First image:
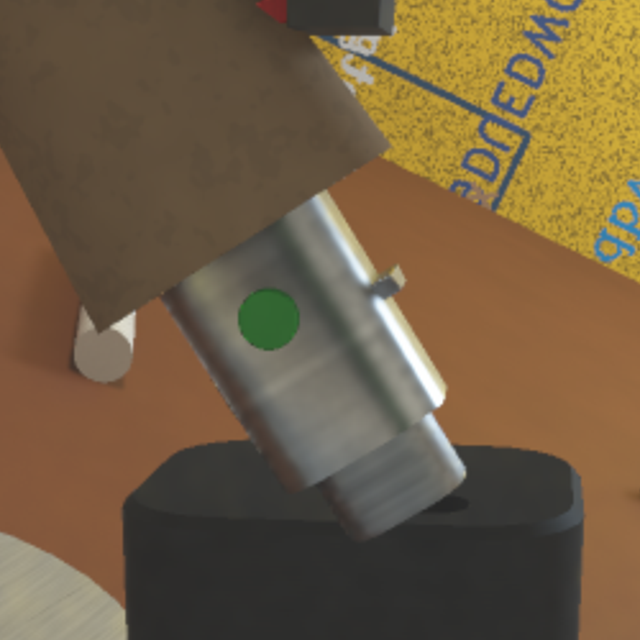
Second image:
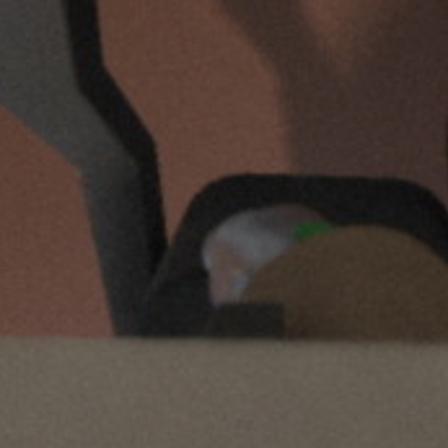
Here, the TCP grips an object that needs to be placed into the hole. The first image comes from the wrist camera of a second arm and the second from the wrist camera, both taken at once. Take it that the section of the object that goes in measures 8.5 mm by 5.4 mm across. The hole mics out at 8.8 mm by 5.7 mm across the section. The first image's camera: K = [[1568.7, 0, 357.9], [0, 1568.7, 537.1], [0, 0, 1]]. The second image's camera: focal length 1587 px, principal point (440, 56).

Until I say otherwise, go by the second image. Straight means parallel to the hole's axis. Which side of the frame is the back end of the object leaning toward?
Right
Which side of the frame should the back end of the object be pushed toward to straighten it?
Left
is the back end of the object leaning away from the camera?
no
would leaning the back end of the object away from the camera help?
yes
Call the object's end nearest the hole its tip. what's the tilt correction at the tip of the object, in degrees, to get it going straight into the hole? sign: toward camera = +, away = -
+11°
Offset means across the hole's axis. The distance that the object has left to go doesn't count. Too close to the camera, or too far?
Too close.
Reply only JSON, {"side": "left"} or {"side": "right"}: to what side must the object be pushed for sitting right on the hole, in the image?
{"side": "right"}
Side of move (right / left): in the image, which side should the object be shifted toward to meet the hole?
Right
